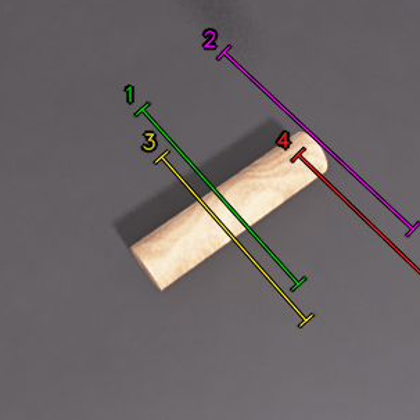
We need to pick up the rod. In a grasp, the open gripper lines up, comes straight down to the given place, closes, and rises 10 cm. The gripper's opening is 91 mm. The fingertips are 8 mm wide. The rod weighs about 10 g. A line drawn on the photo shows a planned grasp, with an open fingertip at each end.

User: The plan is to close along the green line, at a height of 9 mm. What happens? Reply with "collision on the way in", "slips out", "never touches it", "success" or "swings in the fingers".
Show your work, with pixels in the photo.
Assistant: Open fingertips: [142, 109] and [298, 284]
Way in: clear.
The fingers overlap it by 9 mm from their tips.
Width at the pads: 16 mm
Once gripped, the pads press on it about 5° from head-on.
Weight: about 10 g
Center of mass: [232, 207], 1 mm horizontally from the middle of where it's gripped
The pads can hold that.
Answer: success
